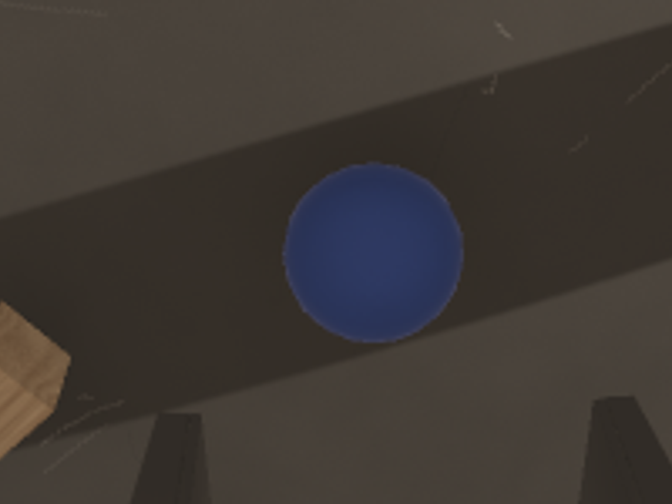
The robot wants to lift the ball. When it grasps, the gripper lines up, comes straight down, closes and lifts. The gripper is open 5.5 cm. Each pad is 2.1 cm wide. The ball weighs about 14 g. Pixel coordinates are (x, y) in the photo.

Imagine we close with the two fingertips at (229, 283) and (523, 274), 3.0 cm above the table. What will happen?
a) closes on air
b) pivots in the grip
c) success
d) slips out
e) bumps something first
d
